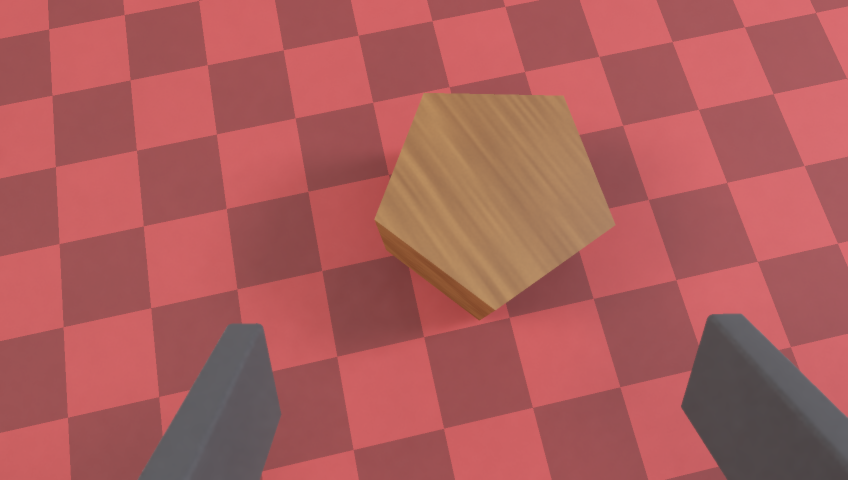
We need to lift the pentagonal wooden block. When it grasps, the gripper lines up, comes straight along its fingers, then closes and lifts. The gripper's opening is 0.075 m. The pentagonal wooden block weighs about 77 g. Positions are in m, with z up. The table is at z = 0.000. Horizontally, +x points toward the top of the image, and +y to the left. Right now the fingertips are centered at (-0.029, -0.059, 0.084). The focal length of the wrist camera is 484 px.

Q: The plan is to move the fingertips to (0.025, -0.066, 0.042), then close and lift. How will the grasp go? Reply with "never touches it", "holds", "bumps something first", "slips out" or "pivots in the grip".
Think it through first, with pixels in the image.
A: Open fingertips: (355, 174) and (614, 168)
Their height above the table: 0.042 m
Way in: clear.
The fingers overlap it by 0.008 m from their tips.
Width at the pads: 0.066 m
Once gripped, the pads press on it about 25° from head-on.
Weight: about 77 g
Center of mass: (485, 206)
The pads can hold that.
Answer: holds

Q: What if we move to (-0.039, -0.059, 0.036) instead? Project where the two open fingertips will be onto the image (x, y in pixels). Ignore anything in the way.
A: (325, 402) and (601, 397)

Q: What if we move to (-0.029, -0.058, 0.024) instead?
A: (331, 363) and (580, 358)

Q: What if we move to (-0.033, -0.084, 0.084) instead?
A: (409, 391) and (830, 383)

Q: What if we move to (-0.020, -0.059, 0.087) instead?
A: (273, 318) and (691, 309)

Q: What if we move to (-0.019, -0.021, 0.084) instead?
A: (70, 316) and (475, 308)
